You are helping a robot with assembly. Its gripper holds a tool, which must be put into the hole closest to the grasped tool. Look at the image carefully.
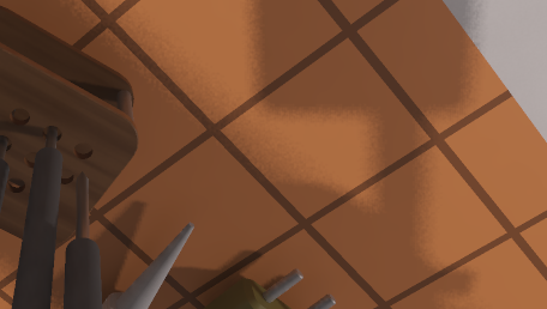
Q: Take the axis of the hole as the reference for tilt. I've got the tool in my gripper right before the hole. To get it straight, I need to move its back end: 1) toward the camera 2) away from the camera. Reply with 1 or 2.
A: 2
